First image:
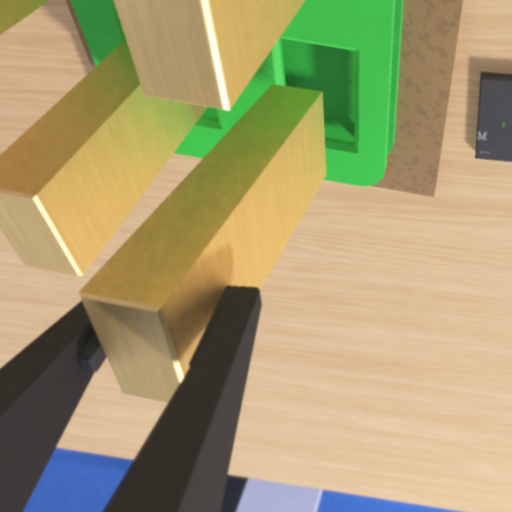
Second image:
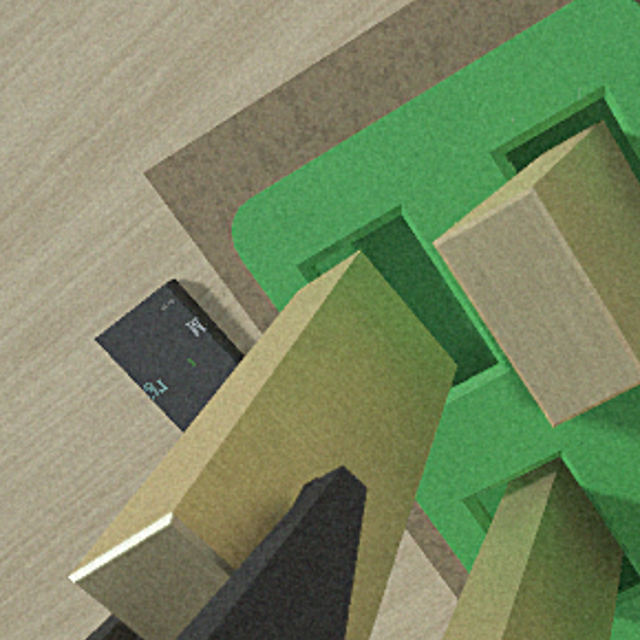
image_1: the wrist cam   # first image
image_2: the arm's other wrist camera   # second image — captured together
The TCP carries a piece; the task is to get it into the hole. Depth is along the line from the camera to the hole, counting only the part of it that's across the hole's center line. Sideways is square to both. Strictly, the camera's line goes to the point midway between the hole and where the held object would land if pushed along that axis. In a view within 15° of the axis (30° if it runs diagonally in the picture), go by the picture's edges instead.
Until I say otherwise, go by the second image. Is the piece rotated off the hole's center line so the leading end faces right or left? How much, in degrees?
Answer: 6° left
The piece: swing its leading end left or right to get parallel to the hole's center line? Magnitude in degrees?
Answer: 6° right
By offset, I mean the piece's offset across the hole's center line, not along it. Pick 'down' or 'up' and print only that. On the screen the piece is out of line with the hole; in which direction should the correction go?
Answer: down
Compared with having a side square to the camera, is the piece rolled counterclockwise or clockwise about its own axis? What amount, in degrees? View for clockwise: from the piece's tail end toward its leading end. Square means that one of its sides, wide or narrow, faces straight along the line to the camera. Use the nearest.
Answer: 26° clockwise
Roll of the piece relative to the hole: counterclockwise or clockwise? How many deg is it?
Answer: 3° counterclockwise
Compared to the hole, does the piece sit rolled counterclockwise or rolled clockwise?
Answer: Counterclockwise
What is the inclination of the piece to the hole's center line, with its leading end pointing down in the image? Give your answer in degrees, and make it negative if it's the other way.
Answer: -6
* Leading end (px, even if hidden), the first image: (301, 130)
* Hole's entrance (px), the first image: (317, 98)
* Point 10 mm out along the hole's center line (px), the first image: (307, 119)
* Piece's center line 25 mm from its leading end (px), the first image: (265, 180)
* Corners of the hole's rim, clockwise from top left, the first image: (276, 40), (353, 53), (353, 148), (287, 137)
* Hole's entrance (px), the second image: (404, 318)
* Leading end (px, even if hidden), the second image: (380, 327)
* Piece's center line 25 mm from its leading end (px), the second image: (345, 393)
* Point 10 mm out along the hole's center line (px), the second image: (388, 335)
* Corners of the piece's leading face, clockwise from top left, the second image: (303, 290), (360, 253), (453, 363), (399, 397)
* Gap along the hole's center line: 12.7 mm
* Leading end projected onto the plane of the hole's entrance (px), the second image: (402, 307)
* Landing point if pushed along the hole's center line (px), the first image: (314, 104)
